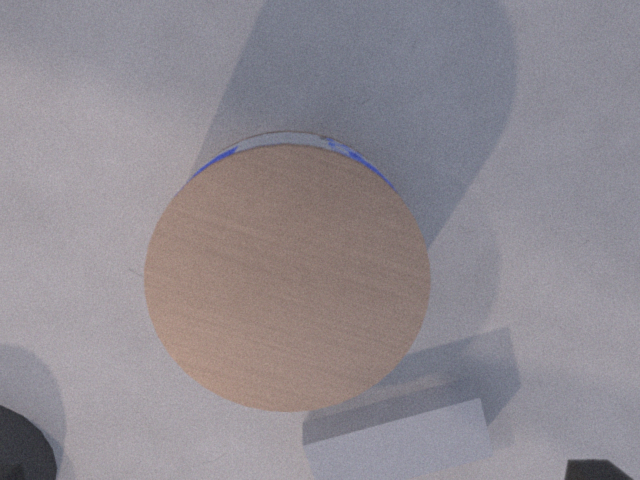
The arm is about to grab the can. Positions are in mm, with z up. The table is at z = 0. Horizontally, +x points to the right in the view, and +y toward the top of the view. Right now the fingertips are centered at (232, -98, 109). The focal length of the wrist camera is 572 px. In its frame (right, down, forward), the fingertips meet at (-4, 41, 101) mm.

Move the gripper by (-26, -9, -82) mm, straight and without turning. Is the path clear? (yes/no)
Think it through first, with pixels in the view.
Path of the gripper's tip: (299, 475) to (219, 319)
Height above the table: 109 mm to 27 mm
After 79 mm, a finger hits the can at (379, 319).
Answer: no

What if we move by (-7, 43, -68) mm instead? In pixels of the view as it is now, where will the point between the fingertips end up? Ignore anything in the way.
(271, 163)
